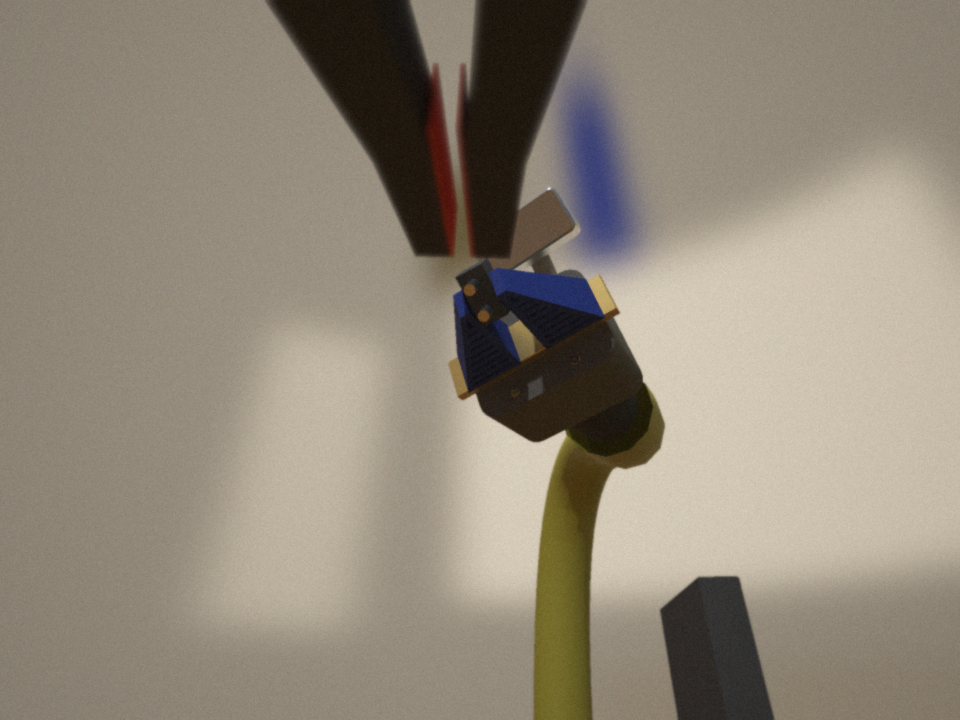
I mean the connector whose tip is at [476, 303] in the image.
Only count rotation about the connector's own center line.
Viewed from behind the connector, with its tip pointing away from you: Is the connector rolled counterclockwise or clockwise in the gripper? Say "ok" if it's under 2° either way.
Counterclockwise

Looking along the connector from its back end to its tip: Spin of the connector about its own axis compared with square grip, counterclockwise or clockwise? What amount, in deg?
Counterclockwise, 4°
